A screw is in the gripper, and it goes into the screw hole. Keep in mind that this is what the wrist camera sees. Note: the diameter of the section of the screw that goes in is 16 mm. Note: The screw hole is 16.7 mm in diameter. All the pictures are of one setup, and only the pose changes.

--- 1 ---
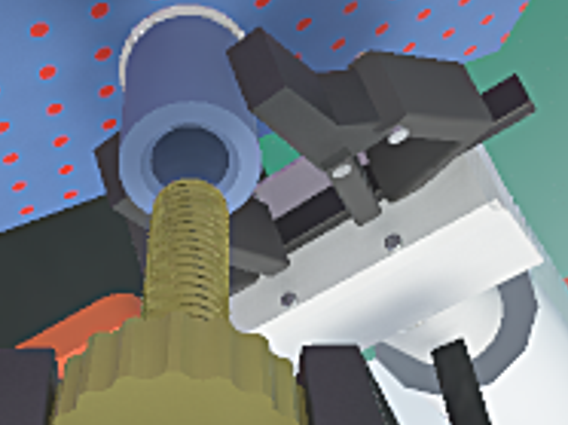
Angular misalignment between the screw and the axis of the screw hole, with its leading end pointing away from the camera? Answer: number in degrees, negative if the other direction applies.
3

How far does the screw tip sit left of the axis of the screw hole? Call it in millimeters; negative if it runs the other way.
0
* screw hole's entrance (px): [190, 167]
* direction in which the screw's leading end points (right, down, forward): [0.04, -0.71, 0.71]

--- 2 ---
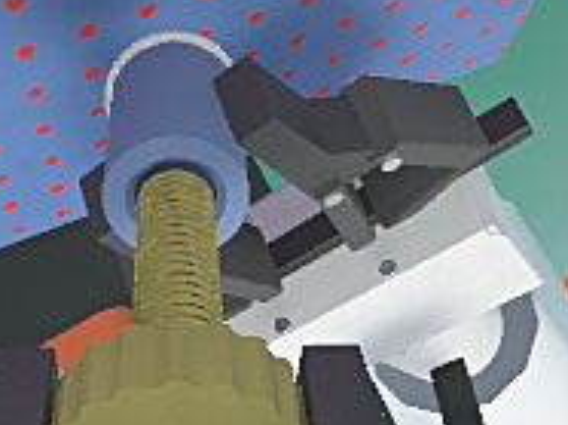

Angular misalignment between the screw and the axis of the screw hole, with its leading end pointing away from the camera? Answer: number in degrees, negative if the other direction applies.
0

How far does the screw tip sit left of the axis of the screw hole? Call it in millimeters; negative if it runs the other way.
0
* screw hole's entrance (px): [175, 201]
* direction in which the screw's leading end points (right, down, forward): [-0.02, -0.74, 0.68]

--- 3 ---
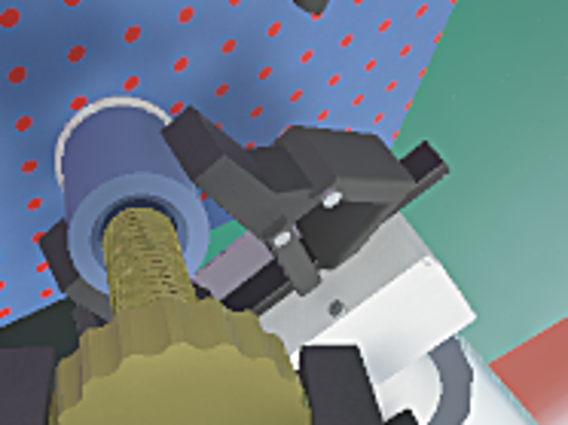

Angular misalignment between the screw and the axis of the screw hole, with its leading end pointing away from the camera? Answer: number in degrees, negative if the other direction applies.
1

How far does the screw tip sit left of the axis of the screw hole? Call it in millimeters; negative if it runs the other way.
0
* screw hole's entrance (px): [139, 239]
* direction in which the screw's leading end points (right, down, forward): [-0.14, -0.59, 0.79]

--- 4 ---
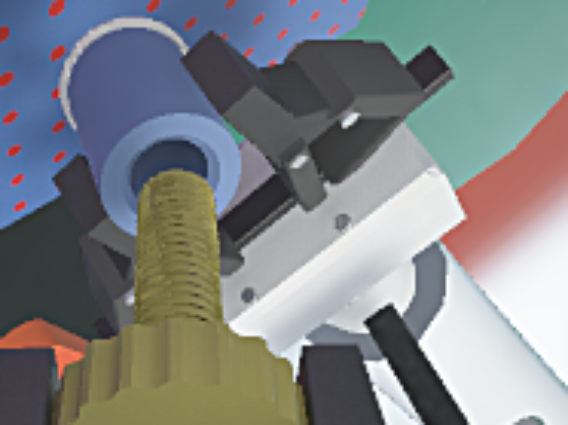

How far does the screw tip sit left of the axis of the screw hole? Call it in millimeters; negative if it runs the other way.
1
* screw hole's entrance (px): [171, 180]
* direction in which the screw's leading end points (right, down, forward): [-0.01, -0.74, 0.68]

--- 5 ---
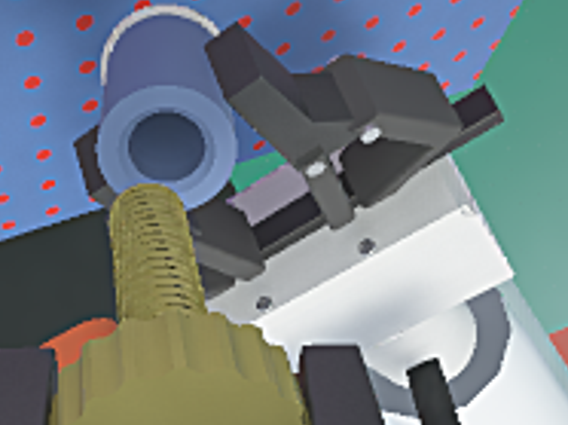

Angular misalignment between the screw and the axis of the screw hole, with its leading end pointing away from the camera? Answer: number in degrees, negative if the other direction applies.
0

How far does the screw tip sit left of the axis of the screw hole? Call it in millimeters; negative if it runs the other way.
4
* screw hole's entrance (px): [166, 152]
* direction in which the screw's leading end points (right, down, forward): [-0.11, -0.69, 0.72]

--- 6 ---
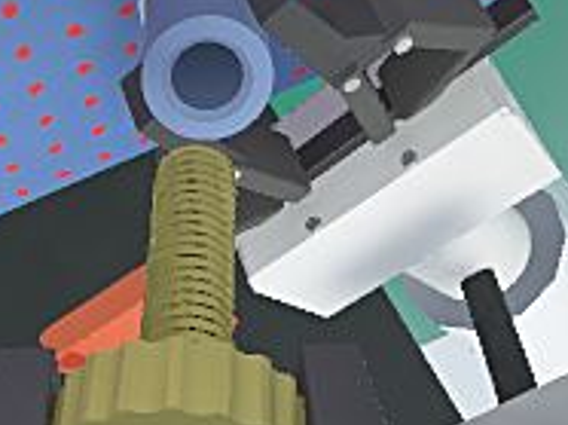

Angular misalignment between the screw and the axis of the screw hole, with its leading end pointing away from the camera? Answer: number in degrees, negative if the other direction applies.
-8

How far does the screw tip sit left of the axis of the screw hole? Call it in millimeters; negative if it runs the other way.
3
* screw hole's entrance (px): [207, 81]
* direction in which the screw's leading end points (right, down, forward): [0.05, -0.82, 0.57]

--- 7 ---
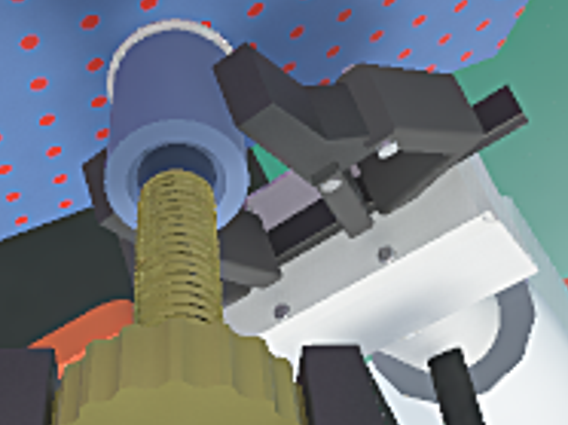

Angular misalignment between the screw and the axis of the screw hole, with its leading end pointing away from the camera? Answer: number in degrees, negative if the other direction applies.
0

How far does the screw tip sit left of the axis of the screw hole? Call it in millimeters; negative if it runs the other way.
0
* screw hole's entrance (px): [176, 184]
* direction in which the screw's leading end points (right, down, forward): [-0.01, -0.74, 0.68]

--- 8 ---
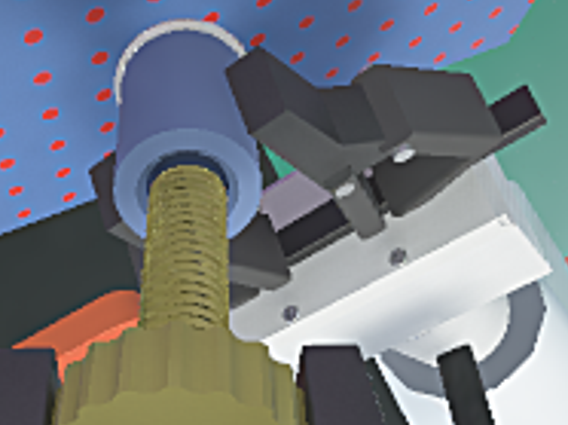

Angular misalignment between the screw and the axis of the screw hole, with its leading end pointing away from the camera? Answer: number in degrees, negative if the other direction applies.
0

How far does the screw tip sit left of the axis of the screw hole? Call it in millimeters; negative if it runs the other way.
0
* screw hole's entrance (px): [187, 193]
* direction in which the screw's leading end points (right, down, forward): [0.03, -0.76, 0.65]
